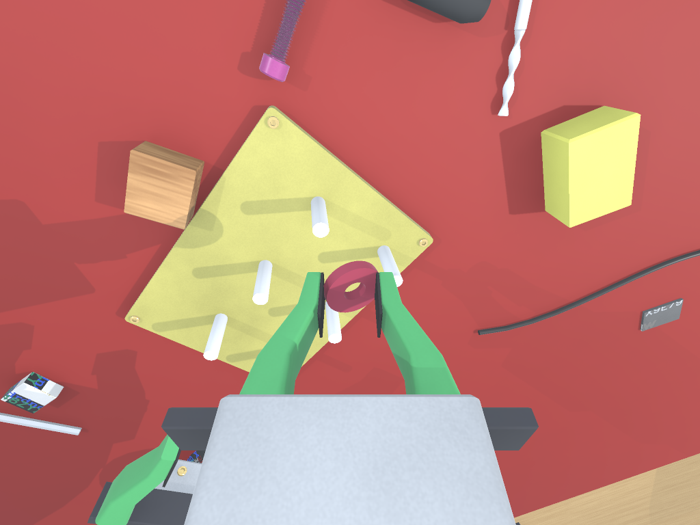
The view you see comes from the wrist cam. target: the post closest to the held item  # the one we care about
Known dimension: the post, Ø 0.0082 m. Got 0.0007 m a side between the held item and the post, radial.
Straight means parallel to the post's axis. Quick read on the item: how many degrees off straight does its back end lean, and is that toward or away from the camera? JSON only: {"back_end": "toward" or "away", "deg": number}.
{"back_end": "away", "deg": 10}
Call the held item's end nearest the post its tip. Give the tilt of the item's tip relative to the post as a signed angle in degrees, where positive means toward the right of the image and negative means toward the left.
-14°
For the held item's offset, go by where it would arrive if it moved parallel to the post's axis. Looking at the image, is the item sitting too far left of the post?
No
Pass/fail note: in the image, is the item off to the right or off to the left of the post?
Off to the right
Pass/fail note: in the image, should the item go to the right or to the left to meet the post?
To the left
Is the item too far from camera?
Yes
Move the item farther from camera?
No
